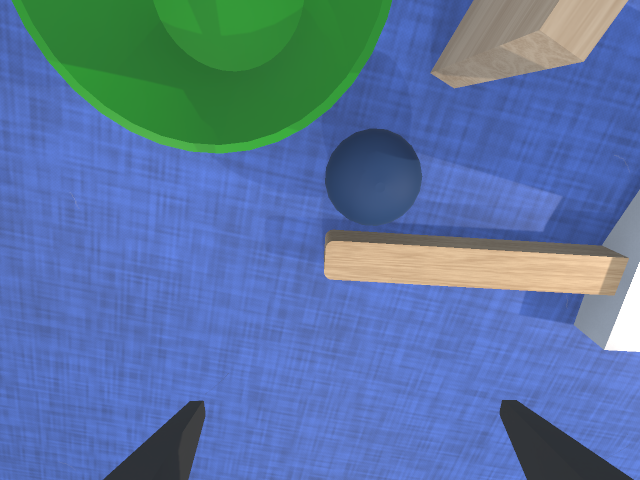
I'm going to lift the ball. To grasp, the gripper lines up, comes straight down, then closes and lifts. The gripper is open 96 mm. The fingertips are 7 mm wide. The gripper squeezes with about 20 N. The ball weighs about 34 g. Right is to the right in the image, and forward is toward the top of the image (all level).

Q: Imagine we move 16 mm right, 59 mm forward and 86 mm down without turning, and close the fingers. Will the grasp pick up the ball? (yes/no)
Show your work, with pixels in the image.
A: Open fingertips: [276, 179] and [467, 178]
Their height above the table: 23 mm
Way in: clear.
The fingers overlap it by 24 mm from their tips.
Width at the pads: 47 mm
Once gripped, the pads press on it head-on.
Weight: about 34 g
Center of mass: [372, 178], 1 mm horizontally from the middle of where it's gripped
The pads can hold that.
Answer: yes
